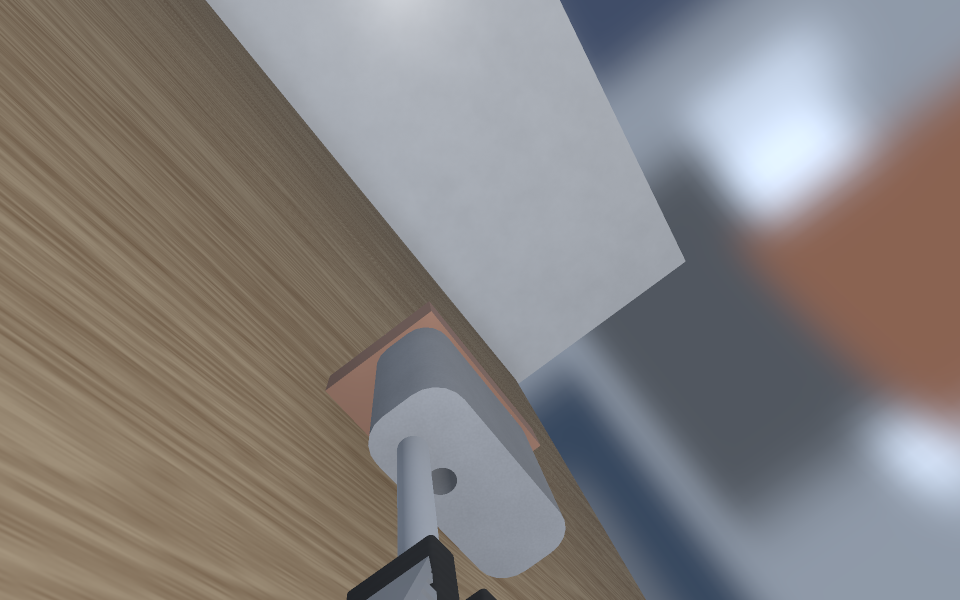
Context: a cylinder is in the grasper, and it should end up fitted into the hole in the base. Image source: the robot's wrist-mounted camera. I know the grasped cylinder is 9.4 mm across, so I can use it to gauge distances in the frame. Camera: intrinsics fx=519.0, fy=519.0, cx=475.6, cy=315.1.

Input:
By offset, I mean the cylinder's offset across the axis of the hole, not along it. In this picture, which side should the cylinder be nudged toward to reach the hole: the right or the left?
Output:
It should be nudged toward the right.
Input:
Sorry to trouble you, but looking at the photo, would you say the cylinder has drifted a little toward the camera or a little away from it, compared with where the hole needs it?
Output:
toward
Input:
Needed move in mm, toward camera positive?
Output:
-12.4 mm
